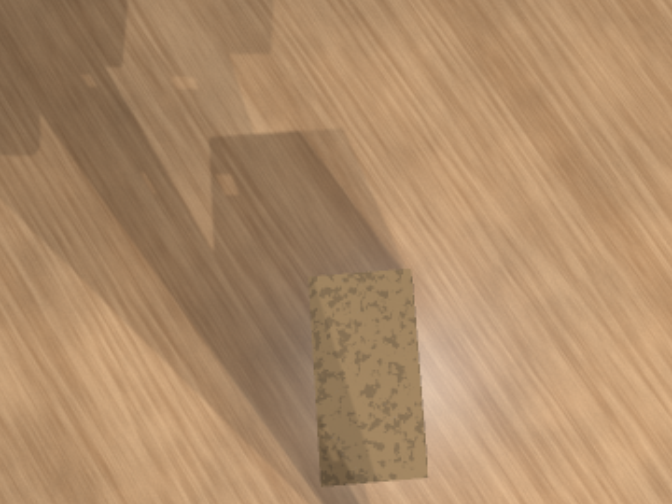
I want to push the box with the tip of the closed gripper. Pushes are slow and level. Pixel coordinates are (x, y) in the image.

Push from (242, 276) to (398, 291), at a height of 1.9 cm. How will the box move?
It slides, and turns clockwise by about 45° (seen from above).
